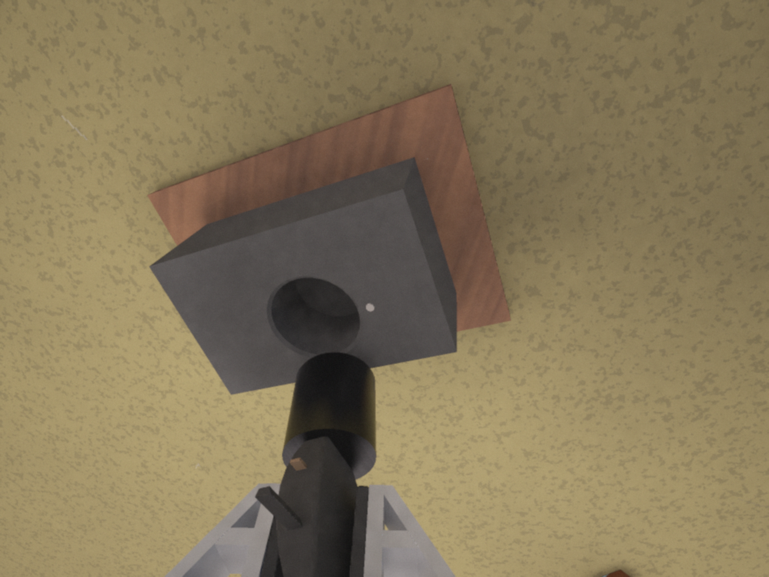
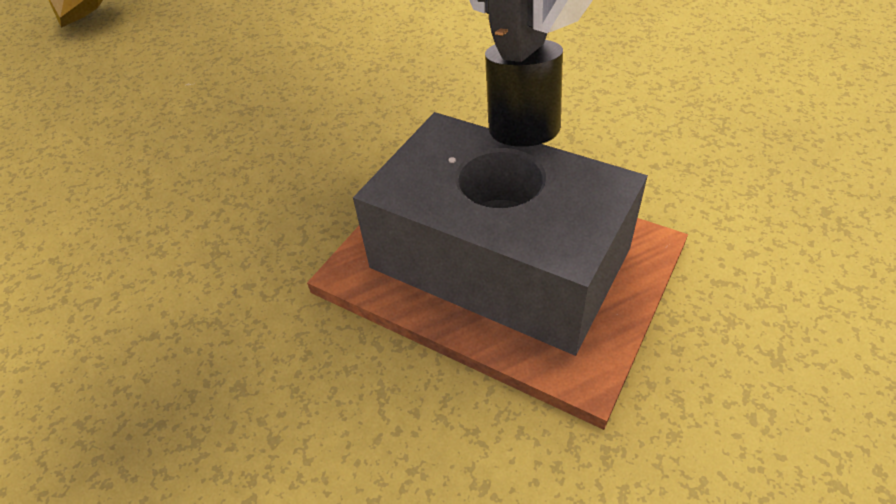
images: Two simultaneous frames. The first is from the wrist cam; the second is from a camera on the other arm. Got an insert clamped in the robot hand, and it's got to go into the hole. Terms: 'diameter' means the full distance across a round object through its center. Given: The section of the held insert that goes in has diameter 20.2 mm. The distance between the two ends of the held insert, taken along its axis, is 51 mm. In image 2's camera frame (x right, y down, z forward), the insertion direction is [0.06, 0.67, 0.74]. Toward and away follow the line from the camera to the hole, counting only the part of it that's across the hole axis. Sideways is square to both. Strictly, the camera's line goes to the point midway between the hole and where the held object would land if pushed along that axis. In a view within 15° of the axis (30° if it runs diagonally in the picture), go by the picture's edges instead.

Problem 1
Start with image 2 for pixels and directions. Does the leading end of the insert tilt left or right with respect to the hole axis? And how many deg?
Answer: right, 2 deg
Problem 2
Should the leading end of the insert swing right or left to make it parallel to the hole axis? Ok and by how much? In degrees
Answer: left, 2 deg
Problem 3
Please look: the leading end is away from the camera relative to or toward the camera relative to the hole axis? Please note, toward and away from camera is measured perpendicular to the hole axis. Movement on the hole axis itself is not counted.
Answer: away
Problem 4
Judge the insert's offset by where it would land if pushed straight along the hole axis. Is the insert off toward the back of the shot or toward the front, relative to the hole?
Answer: Toward the back
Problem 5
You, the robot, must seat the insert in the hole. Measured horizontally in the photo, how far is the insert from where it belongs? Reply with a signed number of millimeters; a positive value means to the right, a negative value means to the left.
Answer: +6.3 mm
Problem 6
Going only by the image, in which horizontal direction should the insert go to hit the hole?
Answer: Leftward
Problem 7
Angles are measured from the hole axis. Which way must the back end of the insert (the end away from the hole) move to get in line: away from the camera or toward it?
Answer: Toward it
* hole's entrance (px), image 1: (314, 319)
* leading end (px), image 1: (336, 379)
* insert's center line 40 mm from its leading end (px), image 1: (322, 542)
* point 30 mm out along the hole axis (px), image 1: (271, 405)
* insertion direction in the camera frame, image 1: [0.14, -0.48, 0.86]
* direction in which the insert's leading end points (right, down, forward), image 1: [-0.03, -0.58, 0.81]
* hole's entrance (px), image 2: (500, 176)
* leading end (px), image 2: (524, 130)
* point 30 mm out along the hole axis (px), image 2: (500, 80)
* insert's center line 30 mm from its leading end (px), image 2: (523, 22)
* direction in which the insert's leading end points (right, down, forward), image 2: [0.08, 0.80, 0.60]
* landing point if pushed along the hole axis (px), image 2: (523, 142)
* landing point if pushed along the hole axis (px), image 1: (339, 368)
